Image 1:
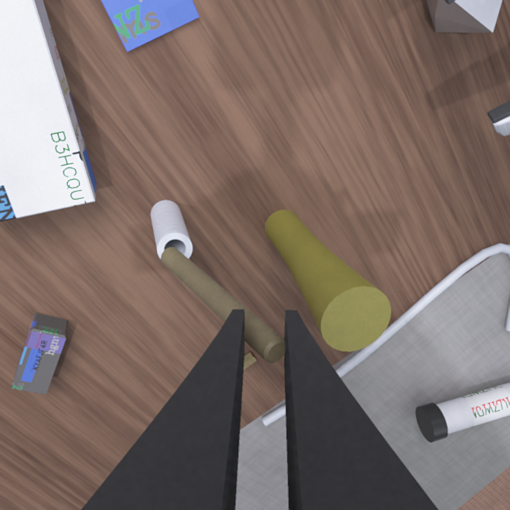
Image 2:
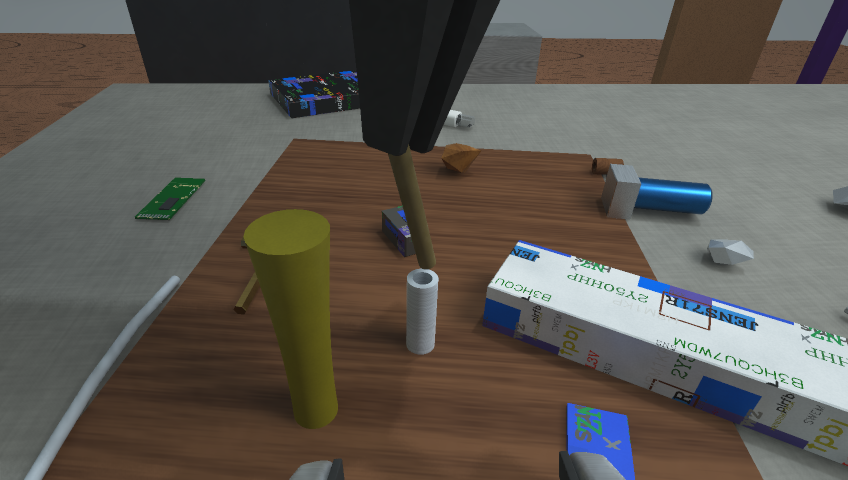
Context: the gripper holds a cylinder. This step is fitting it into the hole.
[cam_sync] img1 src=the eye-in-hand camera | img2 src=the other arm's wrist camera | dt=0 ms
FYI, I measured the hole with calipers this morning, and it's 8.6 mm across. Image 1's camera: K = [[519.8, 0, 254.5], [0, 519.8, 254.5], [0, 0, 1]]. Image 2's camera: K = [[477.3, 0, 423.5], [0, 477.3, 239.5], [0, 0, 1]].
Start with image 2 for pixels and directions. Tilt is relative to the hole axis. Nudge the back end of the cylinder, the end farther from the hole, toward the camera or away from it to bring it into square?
Away from it
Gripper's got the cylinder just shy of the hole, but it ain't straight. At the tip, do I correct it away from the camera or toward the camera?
Toward
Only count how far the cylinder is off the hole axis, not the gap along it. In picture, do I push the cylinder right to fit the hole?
No
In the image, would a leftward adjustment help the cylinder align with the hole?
Yes
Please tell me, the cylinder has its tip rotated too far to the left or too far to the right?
Too far to the right.
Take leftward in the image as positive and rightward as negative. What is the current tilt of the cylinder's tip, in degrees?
-11°
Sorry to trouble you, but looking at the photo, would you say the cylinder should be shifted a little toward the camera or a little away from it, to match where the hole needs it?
toward
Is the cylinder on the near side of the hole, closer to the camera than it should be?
No
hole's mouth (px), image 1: (175, 249)
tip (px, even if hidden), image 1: (169, 255)
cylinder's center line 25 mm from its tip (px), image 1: (198, 281)
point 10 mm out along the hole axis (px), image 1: (177, 259)
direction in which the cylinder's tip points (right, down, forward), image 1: [-0.53, -0.36, 0.77]
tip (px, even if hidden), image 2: (427, 263)
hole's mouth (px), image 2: (422, 278)
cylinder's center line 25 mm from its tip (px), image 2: (417, 224)
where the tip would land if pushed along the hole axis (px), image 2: (427, 275)
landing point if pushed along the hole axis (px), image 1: (167, 248)
